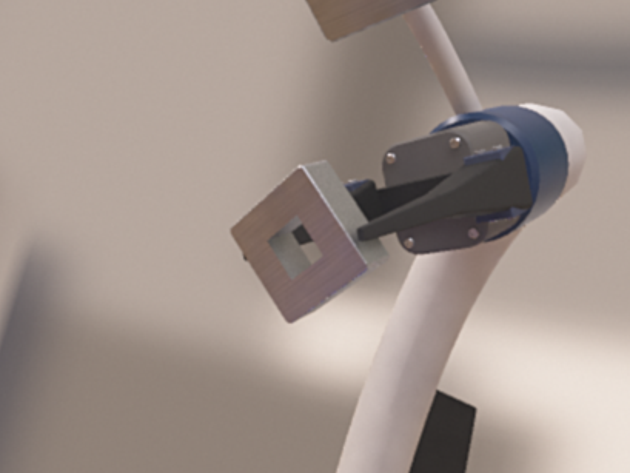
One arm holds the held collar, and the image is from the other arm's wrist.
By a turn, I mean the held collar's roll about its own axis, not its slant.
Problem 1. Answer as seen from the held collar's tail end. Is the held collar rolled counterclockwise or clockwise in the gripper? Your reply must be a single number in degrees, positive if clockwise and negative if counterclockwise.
24
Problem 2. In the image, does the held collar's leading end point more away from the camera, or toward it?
toward
